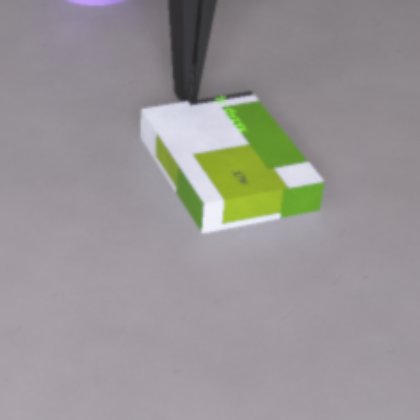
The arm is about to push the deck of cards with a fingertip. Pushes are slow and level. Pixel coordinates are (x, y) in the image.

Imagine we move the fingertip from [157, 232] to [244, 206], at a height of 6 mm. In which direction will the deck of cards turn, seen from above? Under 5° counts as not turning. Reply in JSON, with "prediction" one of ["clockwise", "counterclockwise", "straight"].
{"prediction": "counterclockwise"}
